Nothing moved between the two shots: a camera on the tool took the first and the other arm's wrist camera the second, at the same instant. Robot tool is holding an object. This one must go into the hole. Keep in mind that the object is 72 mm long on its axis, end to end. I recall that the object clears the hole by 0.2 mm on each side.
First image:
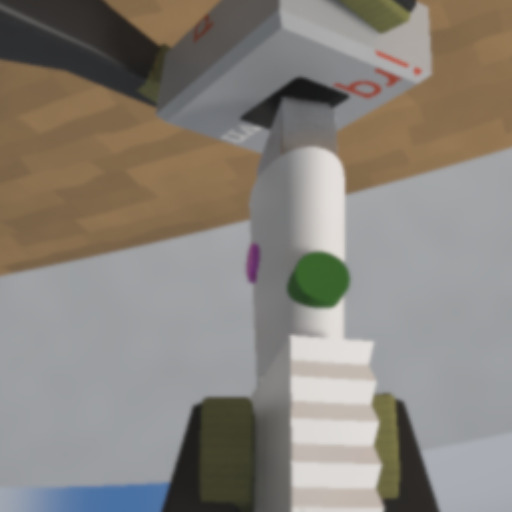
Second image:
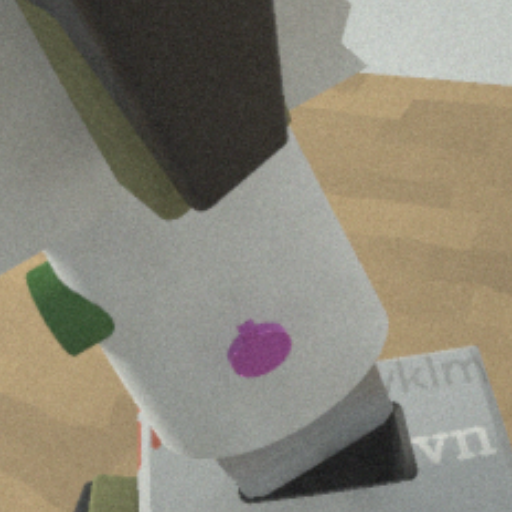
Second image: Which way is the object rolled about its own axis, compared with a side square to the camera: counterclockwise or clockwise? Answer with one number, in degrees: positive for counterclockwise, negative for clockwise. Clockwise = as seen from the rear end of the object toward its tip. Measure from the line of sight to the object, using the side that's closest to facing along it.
+1
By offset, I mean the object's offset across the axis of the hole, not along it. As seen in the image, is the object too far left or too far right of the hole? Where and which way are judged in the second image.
Too far left
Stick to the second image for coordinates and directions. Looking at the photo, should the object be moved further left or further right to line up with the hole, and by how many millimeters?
Further right, 2 mm
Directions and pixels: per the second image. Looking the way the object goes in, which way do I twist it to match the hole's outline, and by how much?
Clockwise, 20°
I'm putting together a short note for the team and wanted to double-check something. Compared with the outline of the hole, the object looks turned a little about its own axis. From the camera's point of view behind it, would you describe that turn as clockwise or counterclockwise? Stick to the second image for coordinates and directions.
Counterclockwise
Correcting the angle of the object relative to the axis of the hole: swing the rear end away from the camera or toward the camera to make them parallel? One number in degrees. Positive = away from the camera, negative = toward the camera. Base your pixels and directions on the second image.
+5
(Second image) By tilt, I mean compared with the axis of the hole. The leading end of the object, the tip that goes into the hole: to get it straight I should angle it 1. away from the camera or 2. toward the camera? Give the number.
2
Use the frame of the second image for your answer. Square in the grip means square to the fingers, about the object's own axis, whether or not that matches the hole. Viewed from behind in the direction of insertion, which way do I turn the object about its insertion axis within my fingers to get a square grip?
Anticlockwise
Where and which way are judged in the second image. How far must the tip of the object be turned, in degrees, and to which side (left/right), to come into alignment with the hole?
12 degrees, left
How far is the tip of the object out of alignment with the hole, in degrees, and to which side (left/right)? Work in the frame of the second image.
12 degrees, right
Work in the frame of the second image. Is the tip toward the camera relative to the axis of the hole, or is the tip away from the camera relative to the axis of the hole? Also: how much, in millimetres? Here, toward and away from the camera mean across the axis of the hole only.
1 mm toward
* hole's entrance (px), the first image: [292, 107]
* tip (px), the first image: [294, 129]
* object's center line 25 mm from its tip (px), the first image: [296, 250]
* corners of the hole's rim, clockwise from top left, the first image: [243, 118], [300, 79], [345, 96], [286, 133]
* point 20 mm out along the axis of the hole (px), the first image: [286, 209]
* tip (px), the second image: [308, 433]
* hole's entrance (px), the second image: [323, 451]
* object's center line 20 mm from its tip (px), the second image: [253, 342]
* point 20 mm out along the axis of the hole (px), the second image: [316, 350]
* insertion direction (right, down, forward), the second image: [0.03, 0.80, 0.61]
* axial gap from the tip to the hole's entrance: 5 mm
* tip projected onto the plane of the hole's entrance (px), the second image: [310, 456]
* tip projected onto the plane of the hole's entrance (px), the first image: [295, 103]
